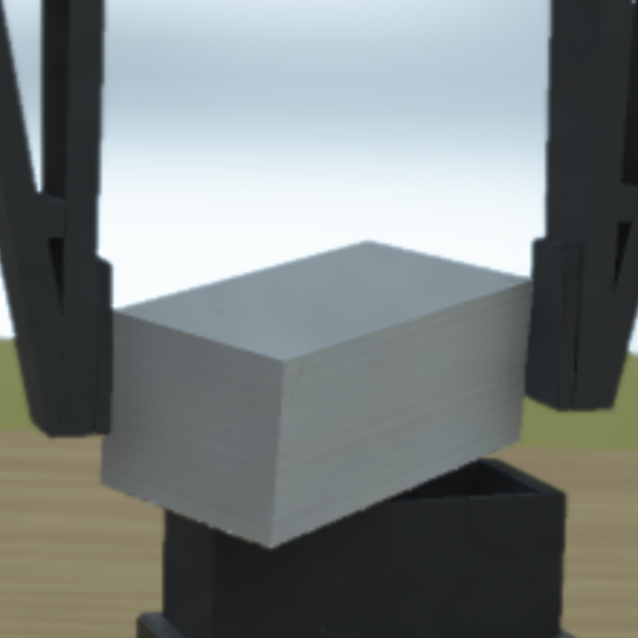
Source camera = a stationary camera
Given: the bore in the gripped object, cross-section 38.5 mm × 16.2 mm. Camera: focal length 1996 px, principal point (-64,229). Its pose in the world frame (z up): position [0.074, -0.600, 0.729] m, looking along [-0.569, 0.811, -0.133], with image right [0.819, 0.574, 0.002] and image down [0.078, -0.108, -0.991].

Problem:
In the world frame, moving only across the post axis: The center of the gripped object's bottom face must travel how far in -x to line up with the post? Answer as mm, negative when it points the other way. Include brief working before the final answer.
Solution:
Move right ≈ 4.5 mm, along [0.92, 0.40, 0.00]
Move away from the camera ≈ 2.1 mm, along [-0.40, 0.92, 0.00]
x: 4.5 × 0.92 + 2.1 × -0.4 = 3.3 mm
Final answer: -3.3

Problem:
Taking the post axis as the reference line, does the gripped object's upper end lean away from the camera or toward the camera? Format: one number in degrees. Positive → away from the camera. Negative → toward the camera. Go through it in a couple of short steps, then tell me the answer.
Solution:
If it were straight, the gripped object would be seen about 76° from end-on
It's seen about 70° from end-on
Its upper end leans 76 - 70 = 6° toward the camera, so its bottom points away from the camera
Final answer: -6

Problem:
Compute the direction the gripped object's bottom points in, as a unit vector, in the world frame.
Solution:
[-0.09, 0.08, -0.99]

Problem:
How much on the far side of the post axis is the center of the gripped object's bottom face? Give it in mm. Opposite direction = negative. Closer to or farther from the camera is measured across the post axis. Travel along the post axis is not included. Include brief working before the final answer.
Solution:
Bottom at (317,463), post at (362,484)
Gap along the axis ≈ 2.4 mm
Pushed straight on, it lands at (316,487)
Its miss has a component of 5.3 px toward the camera
Scale that way ≈ 2.54 px/mm
Offset = 5.3 / 2.54 = 2.1 mm
Final answer: -2.1

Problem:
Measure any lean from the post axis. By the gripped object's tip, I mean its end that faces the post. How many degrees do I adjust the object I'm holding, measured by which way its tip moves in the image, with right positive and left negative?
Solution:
3°

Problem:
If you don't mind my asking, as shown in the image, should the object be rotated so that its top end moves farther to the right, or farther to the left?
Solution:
Its top end should move 3° farther to the left.

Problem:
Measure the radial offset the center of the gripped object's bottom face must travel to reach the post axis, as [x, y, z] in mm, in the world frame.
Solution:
[3.3, 3.7, 0.0]

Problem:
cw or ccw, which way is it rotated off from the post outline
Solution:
ccw

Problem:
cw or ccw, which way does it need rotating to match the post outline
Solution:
cw

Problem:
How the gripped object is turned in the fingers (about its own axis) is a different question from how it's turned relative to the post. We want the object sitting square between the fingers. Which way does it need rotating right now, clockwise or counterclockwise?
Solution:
It needs rotating clockwise, by 32°.

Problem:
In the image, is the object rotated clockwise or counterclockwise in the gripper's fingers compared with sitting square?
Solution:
counterclockwise
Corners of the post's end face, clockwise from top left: (164,476), (495,457), (567,493), (214,514)
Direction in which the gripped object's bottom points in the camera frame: [-0.03, 0.97, 0.25]
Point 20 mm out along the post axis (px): (368,287)
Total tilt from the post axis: 7°
